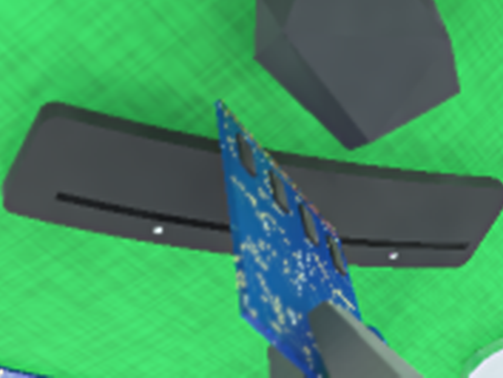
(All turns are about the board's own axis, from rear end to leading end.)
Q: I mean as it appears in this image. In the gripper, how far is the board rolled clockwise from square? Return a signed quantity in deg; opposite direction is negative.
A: 10

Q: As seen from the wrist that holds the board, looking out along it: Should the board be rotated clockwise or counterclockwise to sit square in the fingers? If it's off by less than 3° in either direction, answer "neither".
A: Counterclockwise

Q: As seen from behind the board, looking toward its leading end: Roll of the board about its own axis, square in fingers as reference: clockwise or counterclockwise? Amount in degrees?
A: Clockwise, 10°
